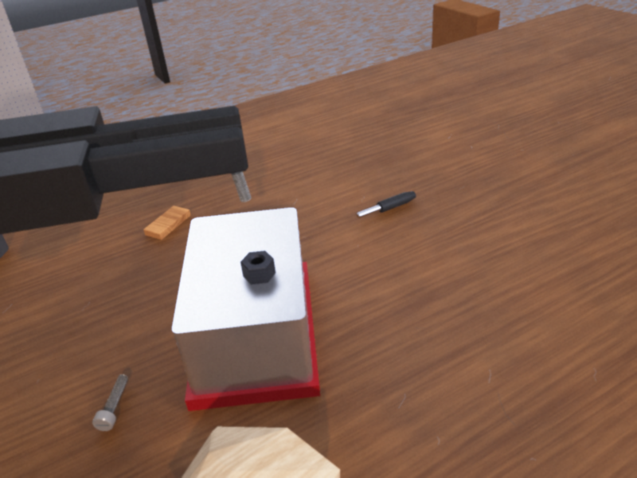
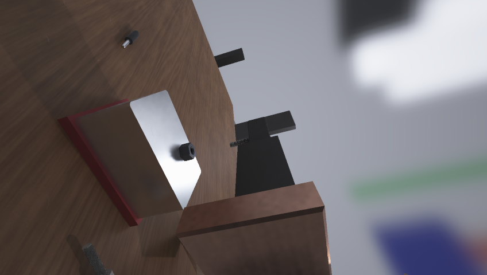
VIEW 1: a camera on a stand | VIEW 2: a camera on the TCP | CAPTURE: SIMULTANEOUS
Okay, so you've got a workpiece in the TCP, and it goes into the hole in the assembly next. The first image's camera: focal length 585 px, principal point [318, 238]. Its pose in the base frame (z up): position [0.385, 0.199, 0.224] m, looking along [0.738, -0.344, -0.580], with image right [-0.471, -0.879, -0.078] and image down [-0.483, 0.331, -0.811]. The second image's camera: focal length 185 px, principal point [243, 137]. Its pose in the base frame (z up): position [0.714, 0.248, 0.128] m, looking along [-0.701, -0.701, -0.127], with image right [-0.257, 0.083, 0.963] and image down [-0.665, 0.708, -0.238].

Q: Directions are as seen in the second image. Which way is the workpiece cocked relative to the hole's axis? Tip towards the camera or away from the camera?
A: Away

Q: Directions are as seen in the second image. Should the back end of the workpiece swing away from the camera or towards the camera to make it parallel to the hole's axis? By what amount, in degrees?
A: Away, 9 degrees

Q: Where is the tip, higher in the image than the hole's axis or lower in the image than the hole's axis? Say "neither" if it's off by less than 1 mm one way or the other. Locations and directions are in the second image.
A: Lower

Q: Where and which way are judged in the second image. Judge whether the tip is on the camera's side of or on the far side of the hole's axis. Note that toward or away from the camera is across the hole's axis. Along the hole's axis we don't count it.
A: Far side

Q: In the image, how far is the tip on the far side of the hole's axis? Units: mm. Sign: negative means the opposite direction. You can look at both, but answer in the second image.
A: 1.8
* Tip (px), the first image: [245, 199]
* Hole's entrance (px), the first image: [256, 259]
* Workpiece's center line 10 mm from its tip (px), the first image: [239, 179]
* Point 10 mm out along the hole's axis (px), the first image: [253, 242]
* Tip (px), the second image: [230, 145]
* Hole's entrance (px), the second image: [192, 150]
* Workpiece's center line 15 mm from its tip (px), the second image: [246, 141]
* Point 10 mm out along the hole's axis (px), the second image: [202, 148]
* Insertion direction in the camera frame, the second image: [-0.96, 0.24, 0.13]
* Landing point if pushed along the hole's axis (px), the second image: [194, 154]
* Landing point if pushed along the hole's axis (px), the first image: [257, 264]
